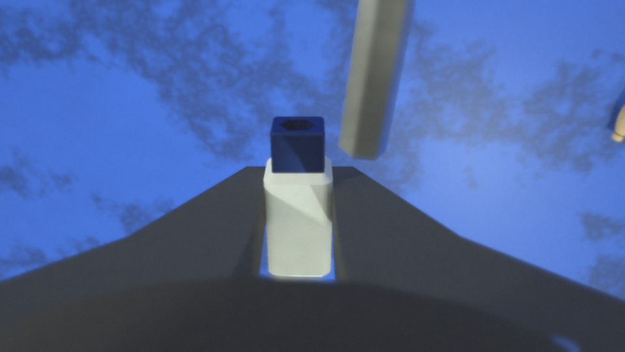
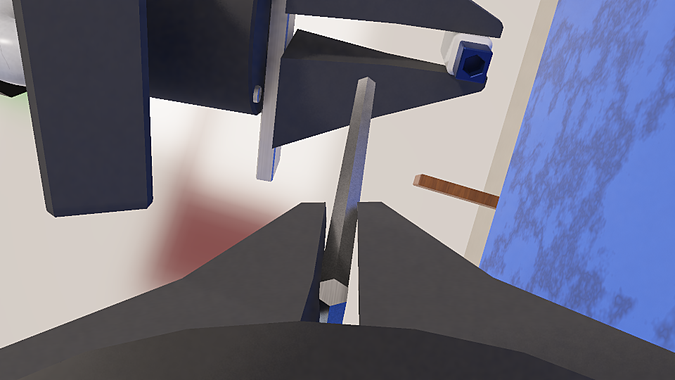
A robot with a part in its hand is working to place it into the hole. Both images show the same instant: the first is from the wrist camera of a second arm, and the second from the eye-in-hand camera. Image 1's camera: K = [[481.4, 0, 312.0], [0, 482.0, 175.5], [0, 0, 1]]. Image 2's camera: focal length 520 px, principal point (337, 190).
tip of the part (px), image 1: (361, 151)
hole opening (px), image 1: (298, 124)
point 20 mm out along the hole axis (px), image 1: (296, 8)
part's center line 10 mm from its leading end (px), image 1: (375, 68)
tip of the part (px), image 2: (366, 85)
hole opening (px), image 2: (474, 66)
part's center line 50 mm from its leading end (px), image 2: (349, 187)
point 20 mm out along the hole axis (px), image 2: (486, 89)
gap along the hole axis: 8.3 mm
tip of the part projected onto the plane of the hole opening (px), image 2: (367, 76)
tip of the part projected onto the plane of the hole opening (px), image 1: (358, 211)
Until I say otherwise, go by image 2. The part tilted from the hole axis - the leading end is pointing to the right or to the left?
right
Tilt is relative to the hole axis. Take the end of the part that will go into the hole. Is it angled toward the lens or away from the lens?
Toward the lens
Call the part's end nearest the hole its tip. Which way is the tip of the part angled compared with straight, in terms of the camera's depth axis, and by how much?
Toward the camera, 5°
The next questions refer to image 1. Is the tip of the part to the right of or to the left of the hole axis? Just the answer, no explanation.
right
